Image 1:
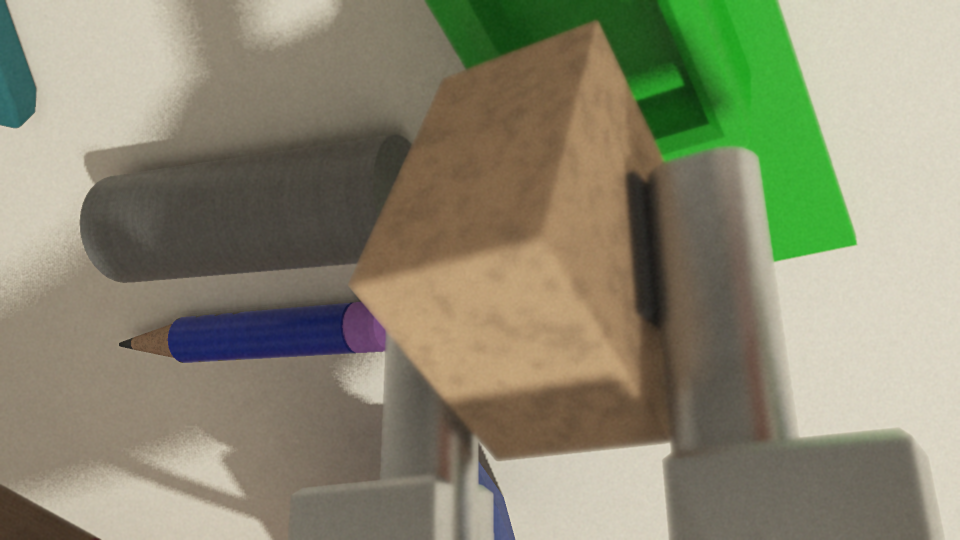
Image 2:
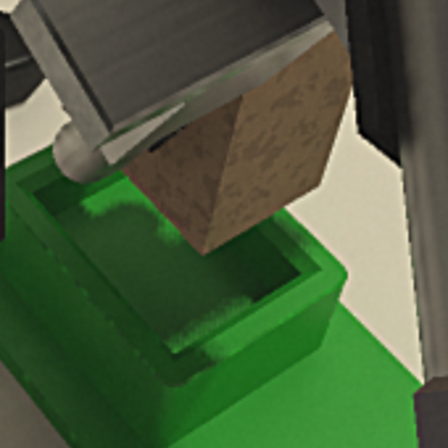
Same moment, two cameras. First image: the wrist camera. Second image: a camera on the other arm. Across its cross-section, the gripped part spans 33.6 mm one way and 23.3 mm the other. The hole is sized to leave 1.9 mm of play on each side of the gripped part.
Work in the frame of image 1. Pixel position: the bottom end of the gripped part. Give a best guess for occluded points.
(570, 146)
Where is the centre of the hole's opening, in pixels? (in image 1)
(586, 64)
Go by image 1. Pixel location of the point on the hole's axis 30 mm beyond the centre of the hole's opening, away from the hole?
(556, 183)
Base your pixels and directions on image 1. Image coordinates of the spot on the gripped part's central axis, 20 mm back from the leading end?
(546, 241)
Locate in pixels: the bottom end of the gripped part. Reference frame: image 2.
(188, 148)
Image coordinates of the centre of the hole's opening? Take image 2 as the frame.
(166, 225)
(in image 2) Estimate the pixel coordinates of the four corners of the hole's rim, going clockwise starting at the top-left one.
(31, 185), (157, 118), (305, 266), (176, 346)
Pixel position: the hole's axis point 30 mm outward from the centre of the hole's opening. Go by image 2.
(193, 102)
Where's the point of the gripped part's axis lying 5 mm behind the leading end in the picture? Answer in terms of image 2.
(192, 126)
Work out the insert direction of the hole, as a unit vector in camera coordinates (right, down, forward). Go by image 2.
[-0.06, 0.68, 0.73]
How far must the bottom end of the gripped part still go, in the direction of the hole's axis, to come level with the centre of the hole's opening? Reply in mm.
20.5 mm
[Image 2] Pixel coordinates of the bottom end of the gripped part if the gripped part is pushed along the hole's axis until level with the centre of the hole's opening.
(169, 229)
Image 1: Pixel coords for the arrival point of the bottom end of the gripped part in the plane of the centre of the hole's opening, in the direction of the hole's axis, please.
(589, 69)
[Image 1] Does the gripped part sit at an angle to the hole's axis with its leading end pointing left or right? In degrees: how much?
0 degrees
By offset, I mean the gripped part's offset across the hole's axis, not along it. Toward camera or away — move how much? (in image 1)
0.8 mm toward the camera.
